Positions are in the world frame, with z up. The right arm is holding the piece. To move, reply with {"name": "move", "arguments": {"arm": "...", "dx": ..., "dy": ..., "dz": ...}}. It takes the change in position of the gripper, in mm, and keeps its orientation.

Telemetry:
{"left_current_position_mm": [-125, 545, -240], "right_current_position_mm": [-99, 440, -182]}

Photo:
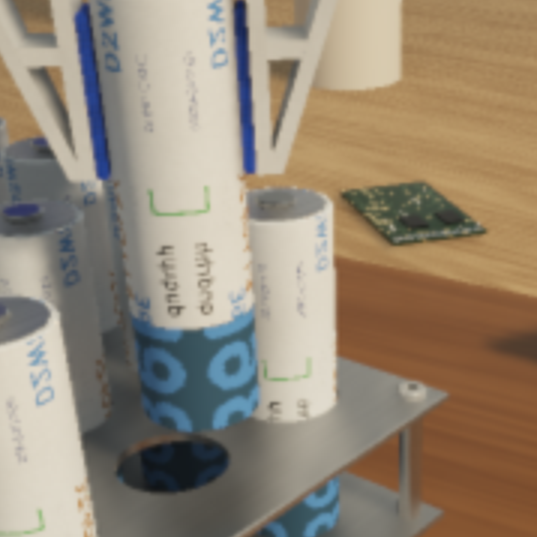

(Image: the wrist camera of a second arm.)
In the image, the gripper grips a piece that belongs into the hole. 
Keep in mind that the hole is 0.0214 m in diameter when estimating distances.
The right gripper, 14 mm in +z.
{"name": "move", "arguments": {"arm": "right", "dx": 0, "dy": 0, "dz": 14}}
